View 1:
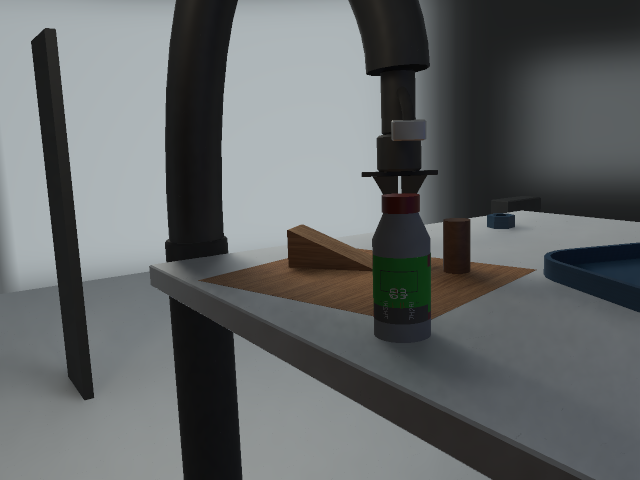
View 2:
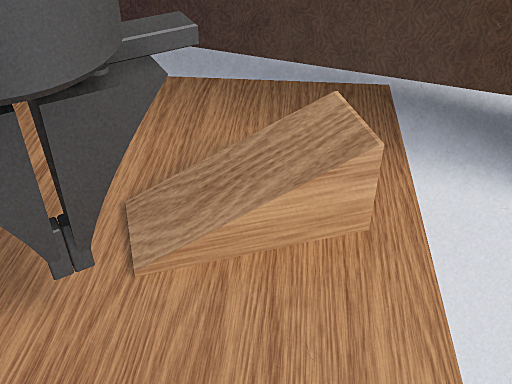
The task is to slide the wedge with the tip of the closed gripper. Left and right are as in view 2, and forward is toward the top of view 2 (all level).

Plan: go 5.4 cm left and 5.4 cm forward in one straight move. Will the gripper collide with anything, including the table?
No
